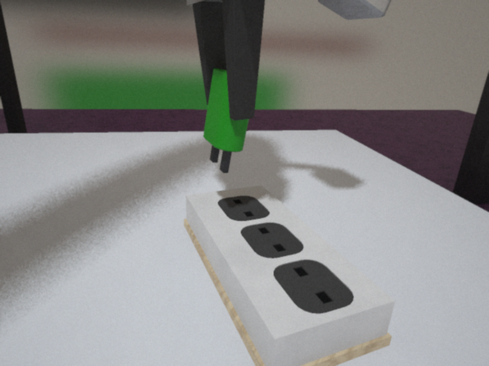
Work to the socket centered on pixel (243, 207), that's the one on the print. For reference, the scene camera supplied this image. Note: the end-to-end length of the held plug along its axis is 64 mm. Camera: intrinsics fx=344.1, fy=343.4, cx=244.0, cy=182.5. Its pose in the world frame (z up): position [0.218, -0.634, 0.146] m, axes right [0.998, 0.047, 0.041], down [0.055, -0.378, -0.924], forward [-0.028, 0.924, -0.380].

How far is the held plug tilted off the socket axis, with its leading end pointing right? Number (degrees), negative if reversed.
-8

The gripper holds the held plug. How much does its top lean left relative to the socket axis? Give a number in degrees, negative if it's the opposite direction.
-8

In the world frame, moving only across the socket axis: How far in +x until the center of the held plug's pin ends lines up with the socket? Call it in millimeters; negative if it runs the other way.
18

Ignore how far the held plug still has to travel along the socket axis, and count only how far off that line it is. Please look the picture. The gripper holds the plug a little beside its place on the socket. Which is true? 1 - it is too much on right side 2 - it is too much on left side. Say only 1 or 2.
2

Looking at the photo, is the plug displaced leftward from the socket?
Yes

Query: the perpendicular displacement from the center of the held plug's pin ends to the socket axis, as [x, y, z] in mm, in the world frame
[18.2, 9.4, 0.0]

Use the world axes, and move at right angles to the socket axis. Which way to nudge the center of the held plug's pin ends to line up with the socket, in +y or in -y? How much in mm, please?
+y, 9 mm

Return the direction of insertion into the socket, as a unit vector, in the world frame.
[0.00, 0.00, -1.00]

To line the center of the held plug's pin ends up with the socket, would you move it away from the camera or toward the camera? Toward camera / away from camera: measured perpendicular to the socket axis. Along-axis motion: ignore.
Away

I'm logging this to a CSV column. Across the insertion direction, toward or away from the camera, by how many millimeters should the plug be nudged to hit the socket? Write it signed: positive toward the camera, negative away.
-8
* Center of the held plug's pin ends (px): (218, 166)
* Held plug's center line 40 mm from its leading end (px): (228, 109)
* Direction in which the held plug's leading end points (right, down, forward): [-0.19, 0.93, 0.31]
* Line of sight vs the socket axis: 64 deg
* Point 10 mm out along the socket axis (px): (243, 195)
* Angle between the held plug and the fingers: 13 deg
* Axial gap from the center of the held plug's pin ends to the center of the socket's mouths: 35 mm
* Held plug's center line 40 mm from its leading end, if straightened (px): (219, 108)
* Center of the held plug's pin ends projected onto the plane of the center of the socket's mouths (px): (217, 211)
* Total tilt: 9 deg
